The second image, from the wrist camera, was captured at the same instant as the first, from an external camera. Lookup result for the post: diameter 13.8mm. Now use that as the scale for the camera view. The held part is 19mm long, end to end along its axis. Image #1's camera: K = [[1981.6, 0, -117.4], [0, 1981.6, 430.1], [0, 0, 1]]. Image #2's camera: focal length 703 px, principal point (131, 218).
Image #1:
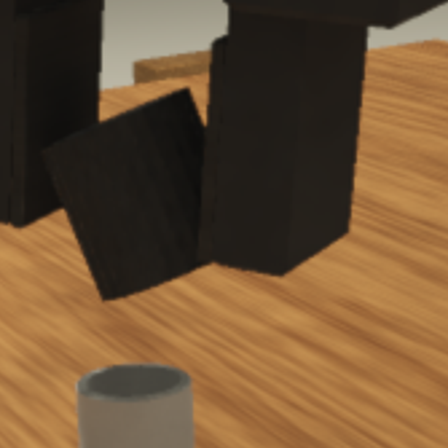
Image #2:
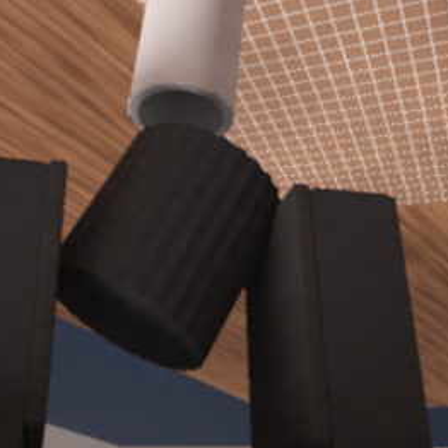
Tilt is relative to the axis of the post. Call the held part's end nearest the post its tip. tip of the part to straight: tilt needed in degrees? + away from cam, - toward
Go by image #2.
-2°

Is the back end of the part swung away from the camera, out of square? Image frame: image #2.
No

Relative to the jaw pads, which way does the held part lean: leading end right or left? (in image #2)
Right

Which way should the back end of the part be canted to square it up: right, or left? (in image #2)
It should be canted right.

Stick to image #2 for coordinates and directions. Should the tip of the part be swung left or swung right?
It should be swung left.

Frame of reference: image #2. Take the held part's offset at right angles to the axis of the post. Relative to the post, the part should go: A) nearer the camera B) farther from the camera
B

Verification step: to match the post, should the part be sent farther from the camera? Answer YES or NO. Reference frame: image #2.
YES
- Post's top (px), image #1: (133, 380)
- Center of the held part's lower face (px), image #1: (175, 269)
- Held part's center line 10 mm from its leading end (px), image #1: (143, 191)
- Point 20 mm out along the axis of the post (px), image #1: (124, 217)
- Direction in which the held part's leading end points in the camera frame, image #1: [0.40, 0.91, 0.13]
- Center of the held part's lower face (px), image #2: (205, 180)
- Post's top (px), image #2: (180, 117)
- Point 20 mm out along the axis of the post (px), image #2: (160, 257)
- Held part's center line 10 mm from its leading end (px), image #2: (164, 249)
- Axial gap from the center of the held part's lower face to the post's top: 0.012 m
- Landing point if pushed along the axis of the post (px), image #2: (215, 94)
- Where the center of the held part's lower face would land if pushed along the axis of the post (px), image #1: (180, 367)
